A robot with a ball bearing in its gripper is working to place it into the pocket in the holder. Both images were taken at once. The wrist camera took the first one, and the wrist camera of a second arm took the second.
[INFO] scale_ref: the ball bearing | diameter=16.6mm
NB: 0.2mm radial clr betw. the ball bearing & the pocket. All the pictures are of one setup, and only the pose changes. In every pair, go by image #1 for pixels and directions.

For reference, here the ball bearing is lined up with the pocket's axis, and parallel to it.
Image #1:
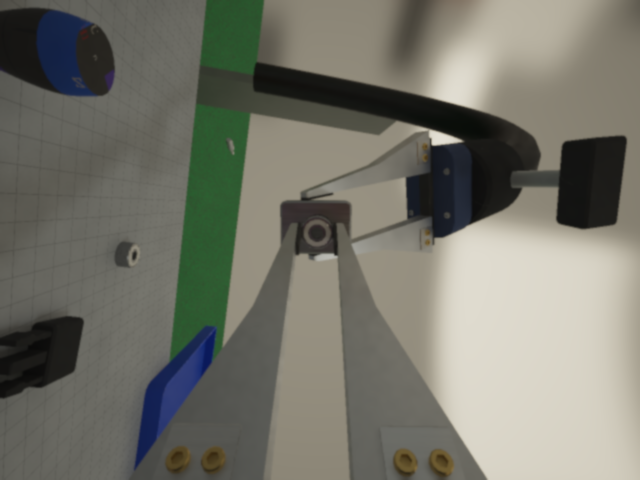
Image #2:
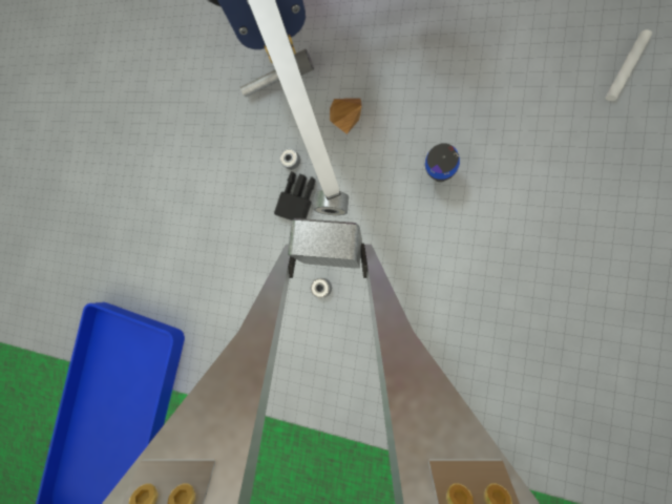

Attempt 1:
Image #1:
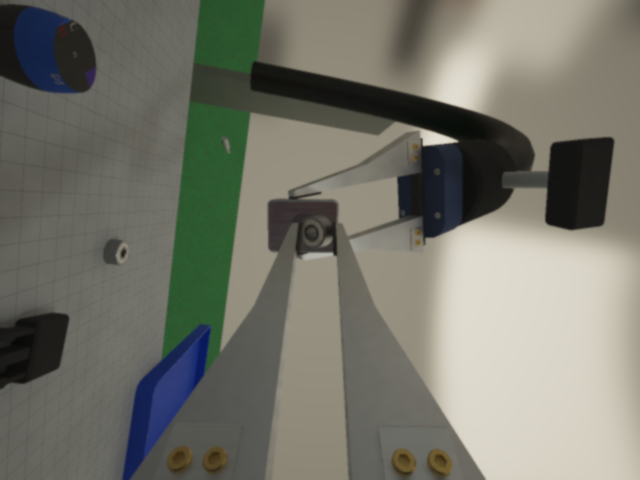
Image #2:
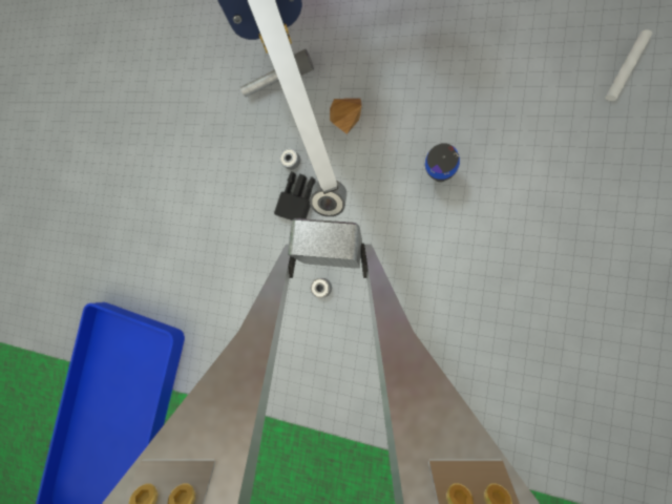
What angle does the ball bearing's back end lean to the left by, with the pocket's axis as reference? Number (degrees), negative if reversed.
33
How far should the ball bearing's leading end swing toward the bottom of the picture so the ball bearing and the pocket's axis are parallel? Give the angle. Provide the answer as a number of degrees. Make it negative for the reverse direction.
0
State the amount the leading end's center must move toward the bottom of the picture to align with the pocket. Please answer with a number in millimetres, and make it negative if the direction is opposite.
-0.6
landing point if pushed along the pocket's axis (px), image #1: (320, 229)
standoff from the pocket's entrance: 9.9 mm
